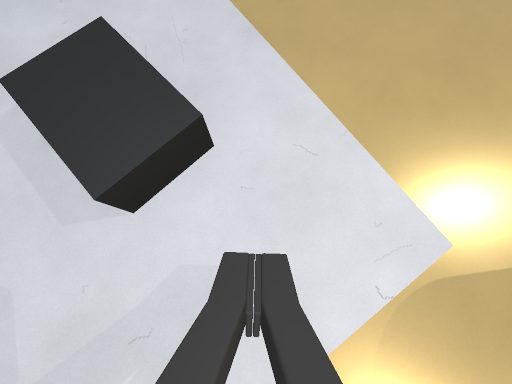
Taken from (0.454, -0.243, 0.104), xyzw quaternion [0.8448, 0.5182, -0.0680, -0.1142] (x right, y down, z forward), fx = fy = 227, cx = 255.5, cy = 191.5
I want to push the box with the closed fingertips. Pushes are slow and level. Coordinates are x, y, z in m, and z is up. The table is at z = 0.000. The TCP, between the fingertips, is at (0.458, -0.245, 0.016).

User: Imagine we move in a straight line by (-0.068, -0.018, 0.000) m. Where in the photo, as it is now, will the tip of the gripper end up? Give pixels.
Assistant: (145, 138)

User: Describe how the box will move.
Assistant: It slides along with almost no turn.
